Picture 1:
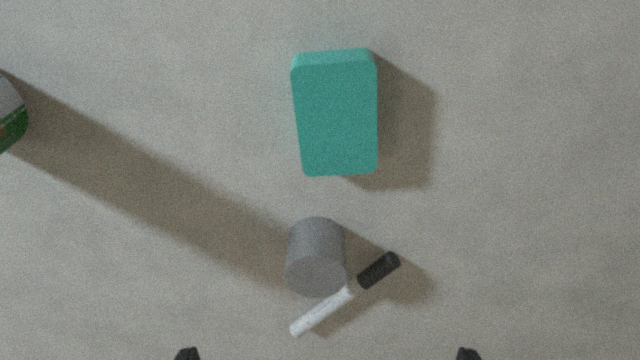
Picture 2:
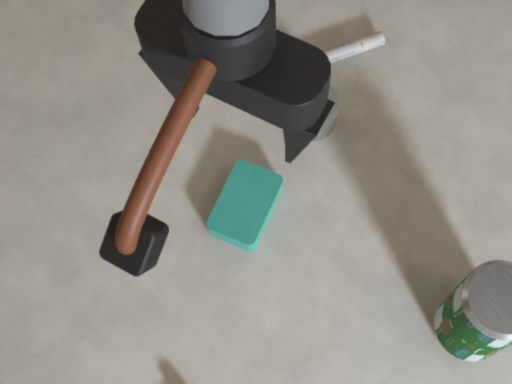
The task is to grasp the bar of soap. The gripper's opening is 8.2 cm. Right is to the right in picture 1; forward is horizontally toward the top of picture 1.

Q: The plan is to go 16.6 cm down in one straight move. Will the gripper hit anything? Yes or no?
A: No
